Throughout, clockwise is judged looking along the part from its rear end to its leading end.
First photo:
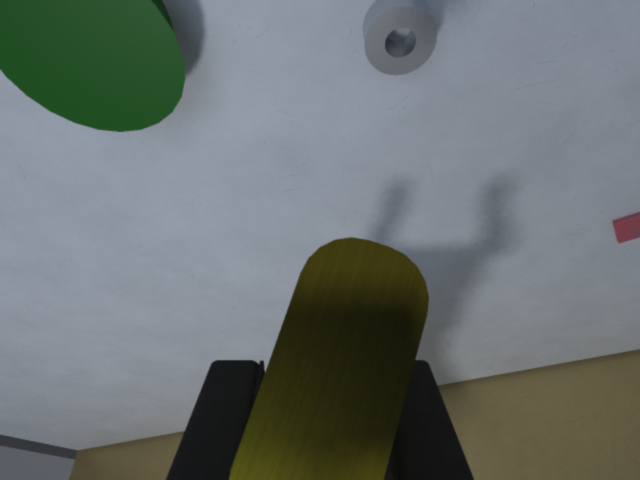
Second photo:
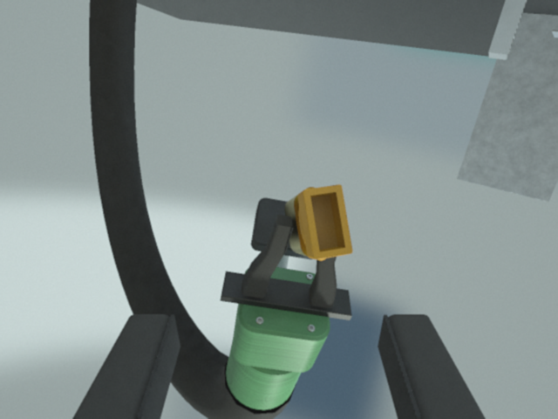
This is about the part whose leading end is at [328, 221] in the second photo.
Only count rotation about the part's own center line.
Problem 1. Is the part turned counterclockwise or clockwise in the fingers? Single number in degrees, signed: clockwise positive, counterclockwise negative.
19
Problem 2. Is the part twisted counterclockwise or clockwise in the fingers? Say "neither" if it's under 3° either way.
clockwise
